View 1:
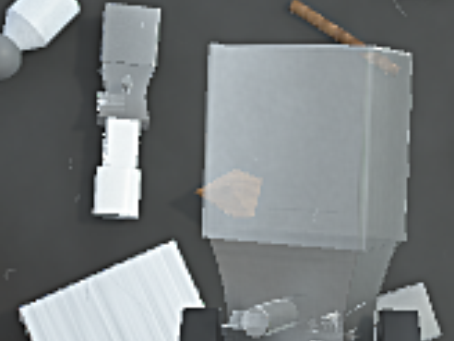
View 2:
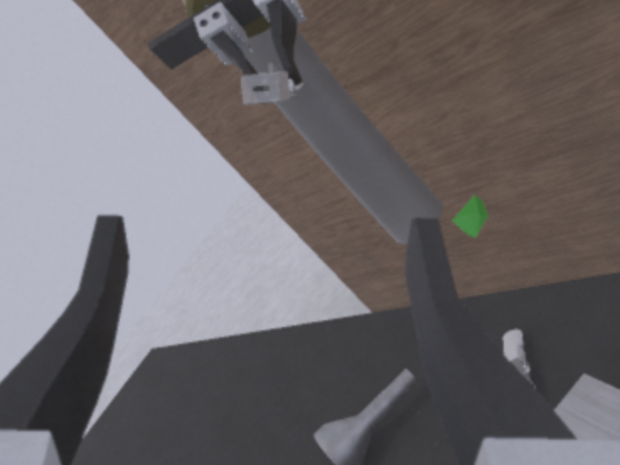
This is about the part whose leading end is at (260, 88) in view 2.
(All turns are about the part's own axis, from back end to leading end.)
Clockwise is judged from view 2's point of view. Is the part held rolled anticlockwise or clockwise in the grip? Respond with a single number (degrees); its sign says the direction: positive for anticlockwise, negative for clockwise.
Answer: -24
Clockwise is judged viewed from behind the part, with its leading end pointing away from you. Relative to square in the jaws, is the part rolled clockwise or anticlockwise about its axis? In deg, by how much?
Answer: 24° anticlockwise
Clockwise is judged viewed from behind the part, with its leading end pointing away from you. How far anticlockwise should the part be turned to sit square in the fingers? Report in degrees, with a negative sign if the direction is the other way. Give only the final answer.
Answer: -24
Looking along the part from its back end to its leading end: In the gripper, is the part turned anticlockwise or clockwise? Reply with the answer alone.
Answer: Anticlockwise
